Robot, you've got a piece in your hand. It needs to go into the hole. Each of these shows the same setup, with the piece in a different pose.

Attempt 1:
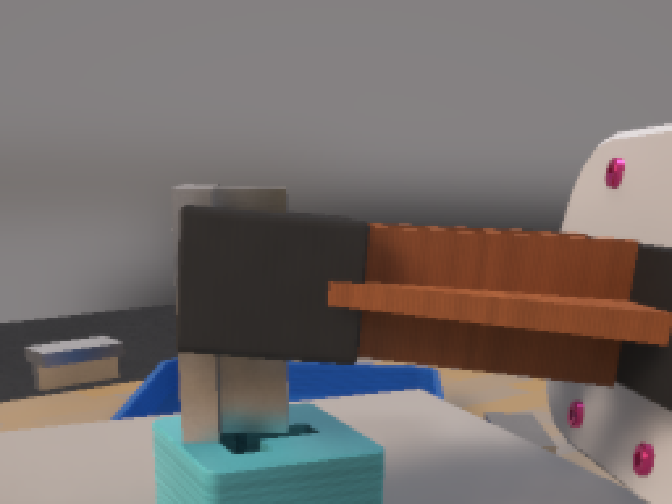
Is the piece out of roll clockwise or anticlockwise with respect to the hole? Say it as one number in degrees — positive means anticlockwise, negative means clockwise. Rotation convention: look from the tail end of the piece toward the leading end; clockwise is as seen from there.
-24
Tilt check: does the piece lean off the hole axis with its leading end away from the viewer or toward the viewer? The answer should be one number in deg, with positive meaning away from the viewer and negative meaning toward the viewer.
-2
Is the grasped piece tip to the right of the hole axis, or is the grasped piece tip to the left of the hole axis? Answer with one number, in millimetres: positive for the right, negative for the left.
-4.3
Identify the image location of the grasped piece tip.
(238, 429)
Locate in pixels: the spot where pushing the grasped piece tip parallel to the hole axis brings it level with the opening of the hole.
(238, 432)
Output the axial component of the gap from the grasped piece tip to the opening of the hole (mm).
0.5 mm

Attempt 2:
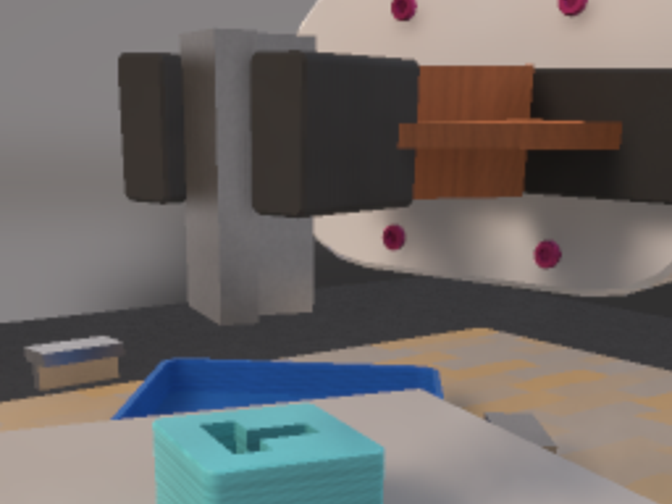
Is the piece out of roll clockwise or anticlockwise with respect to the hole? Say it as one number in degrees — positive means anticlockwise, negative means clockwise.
-2
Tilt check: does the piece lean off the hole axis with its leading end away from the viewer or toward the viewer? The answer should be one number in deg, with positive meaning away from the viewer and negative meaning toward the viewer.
0
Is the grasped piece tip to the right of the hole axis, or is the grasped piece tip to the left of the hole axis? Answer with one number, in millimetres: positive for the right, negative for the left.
-1.2
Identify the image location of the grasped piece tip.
(256, 312)
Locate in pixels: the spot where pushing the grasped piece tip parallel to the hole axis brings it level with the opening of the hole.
(257, 444)
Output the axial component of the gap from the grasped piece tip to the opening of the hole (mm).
20.4 mm

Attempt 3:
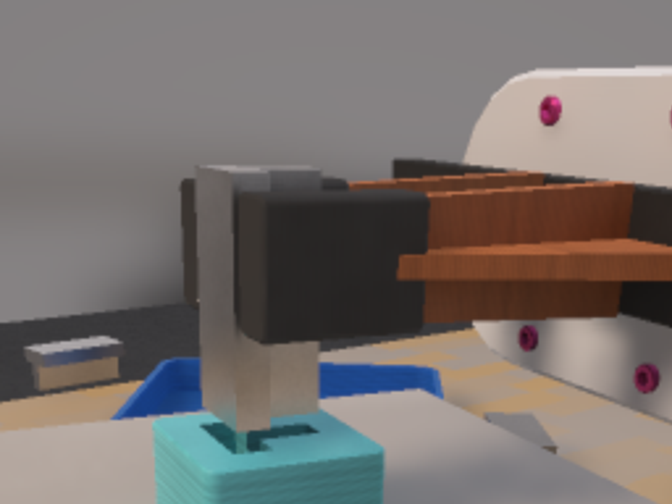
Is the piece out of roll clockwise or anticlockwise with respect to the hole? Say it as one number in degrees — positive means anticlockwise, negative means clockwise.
0
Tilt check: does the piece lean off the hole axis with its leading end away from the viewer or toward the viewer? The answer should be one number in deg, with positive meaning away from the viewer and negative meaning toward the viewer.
0
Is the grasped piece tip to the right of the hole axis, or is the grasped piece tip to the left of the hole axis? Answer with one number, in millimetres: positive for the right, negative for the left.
0.2
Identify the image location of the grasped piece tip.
(266, 413)
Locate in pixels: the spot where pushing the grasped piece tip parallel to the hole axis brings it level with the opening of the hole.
(266, 433)
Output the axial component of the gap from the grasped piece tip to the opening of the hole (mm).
3.3 mm

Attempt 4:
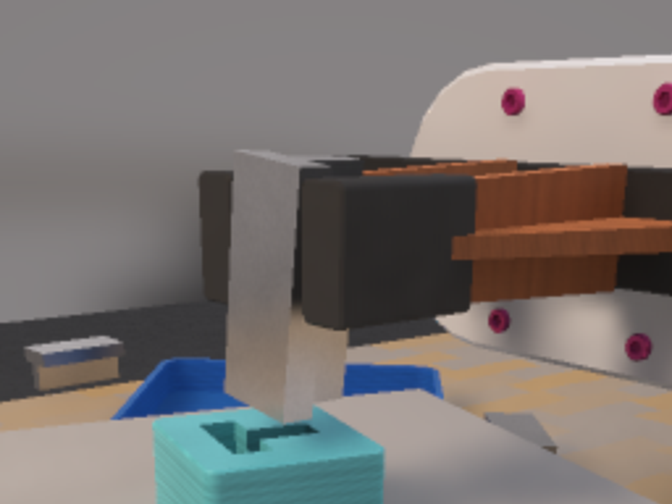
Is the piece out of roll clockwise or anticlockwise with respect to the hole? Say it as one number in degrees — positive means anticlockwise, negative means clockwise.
13
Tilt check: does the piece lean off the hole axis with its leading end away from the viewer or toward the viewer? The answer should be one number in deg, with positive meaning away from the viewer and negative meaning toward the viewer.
4
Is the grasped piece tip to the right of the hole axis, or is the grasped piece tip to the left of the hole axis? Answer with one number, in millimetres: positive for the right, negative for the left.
4.6
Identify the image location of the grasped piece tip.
(293, 400)
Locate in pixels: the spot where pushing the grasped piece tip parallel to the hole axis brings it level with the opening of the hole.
(293, 430)
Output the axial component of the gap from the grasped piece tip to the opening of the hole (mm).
4.9 mm

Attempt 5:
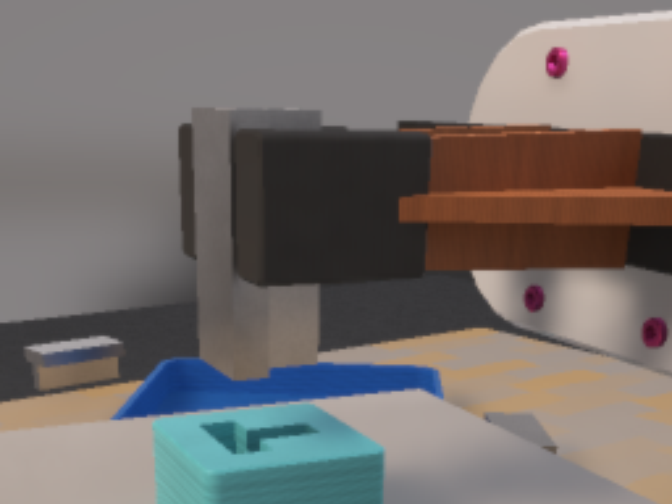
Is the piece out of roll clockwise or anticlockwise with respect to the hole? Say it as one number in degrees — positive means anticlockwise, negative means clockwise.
0
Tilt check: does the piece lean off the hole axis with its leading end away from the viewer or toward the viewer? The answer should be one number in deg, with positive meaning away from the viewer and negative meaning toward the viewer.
0
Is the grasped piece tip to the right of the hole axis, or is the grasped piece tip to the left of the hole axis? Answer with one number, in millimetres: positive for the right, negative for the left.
0.0
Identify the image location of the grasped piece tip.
(264, 364)
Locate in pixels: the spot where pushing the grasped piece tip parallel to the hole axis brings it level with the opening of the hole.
(265, 433)
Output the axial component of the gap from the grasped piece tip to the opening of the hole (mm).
11.1 mm

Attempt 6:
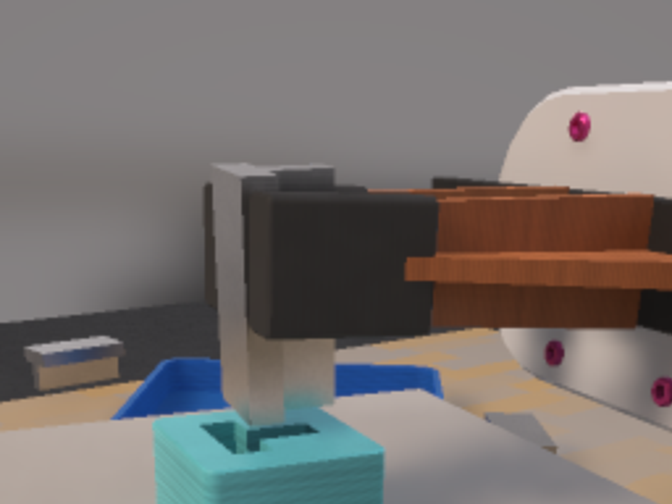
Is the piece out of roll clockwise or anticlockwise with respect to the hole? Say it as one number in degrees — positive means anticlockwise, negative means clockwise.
-4
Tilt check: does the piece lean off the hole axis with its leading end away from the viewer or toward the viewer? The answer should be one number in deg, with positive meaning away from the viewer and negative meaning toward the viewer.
3
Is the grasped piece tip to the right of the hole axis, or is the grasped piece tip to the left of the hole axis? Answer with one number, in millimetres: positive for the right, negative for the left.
2.9
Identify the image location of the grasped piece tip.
(283, 405)
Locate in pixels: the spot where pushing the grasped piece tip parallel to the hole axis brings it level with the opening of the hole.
(283, 424)
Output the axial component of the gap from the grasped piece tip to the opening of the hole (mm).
3.2 mm

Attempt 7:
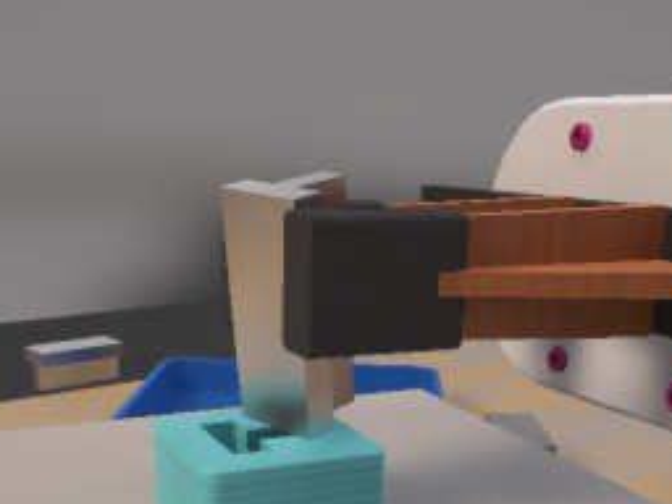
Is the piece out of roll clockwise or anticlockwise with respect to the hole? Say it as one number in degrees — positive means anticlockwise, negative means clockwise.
20
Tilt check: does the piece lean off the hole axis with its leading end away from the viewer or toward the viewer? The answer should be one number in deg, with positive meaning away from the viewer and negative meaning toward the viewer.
7
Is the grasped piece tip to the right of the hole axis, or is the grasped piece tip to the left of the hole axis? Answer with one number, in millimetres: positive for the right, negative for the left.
7.4
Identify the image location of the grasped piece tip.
(310, 412)
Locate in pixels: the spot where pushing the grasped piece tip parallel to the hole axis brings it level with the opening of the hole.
(310, 421)
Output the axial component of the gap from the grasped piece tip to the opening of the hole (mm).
1.6 mm

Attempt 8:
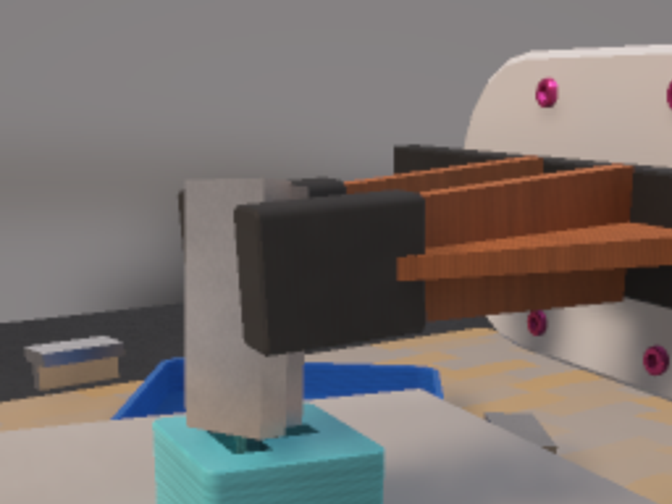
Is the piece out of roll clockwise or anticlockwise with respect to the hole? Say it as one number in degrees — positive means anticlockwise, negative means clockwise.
26
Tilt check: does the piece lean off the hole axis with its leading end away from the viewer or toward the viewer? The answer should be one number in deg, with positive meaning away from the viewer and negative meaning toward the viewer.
-8
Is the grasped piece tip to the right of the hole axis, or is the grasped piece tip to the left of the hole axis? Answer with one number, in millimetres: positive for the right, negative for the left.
-1.2
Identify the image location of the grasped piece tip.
(257, 427)
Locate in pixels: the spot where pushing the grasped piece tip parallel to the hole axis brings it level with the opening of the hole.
(257, 435)
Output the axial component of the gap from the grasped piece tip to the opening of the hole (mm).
1.3 mm
